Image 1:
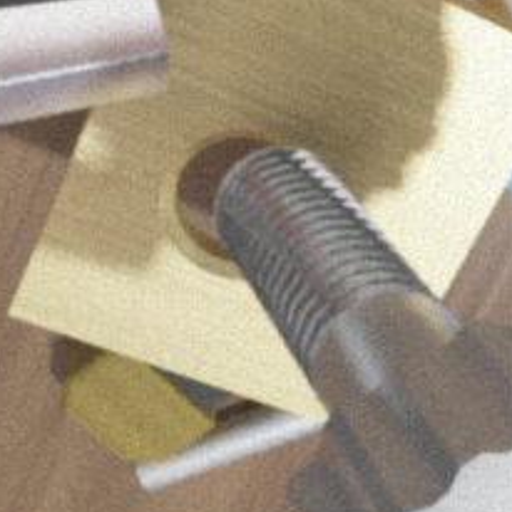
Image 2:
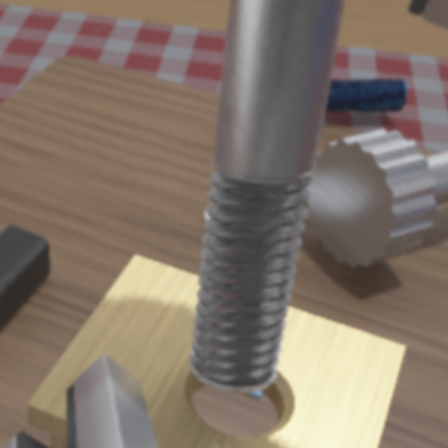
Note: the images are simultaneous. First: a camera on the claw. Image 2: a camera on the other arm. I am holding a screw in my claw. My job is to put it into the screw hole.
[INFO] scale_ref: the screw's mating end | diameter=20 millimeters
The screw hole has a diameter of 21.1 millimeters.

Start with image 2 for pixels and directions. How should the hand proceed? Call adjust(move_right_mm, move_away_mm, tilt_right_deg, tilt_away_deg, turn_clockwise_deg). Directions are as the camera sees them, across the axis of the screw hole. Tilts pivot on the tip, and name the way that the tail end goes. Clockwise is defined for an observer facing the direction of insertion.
adjust(2.9, -3.9, 6, -15, 0)
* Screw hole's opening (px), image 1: [246, 208]
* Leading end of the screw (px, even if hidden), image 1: [277, 205]
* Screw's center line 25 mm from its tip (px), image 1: [330, 280]
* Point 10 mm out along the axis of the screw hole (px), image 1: [245, 238]
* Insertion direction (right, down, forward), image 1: [-0.17, -0.54, 0.83]
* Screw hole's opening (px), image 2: [239, 394]
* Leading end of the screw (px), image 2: [232, 370]
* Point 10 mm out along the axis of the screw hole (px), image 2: [247, 364]
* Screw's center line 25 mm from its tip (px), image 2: [246, 270]
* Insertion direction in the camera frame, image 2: [-0.03, 0.68, 0.74]
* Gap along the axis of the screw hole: 2.6 mm
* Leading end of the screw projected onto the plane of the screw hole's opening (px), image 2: [230, 378]
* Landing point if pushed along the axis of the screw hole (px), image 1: [277, 197]
